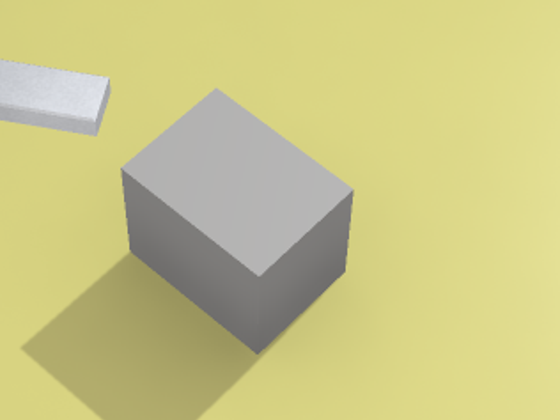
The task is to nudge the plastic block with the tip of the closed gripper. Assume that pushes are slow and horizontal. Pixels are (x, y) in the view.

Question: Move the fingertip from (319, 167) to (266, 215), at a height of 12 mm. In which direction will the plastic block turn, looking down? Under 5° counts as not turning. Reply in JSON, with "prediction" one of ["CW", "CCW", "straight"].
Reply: {"prediction": "straight"}
